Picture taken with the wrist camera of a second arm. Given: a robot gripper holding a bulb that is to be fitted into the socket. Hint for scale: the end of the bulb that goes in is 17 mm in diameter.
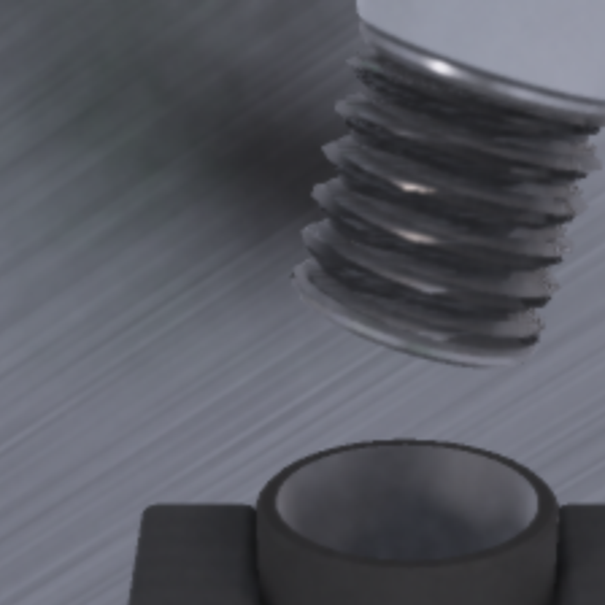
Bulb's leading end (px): (412, 319)
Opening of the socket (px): (407, 498)
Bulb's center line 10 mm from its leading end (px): (458, 168)
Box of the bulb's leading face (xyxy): [298, 274, 525, 368]
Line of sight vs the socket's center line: 64°
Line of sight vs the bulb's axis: 74°
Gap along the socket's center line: 11.9 mm
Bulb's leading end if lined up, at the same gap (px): (409, 329)
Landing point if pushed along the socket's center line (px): (410, 486)
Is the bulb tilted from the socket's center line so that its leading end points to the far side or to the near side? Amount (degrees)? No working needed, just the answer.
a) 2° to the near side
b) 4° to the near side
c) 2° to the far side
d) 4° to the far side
b
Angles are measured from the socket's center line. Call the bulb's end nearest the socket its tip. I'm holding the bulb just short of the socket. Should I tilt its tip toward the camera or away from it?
Away from the camera.
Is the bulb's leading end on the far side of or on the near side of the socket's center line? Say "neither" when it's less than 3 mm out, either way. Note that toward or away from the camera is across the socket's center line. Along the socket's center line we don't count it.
neither
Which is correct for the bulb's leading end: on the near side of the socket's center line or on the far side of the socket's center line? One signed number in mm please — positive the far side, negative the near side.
1.9
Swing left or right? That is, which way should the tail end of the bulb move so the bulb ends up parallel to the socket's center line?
Left
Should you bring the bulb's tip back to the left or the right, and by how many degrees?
The right, 16°
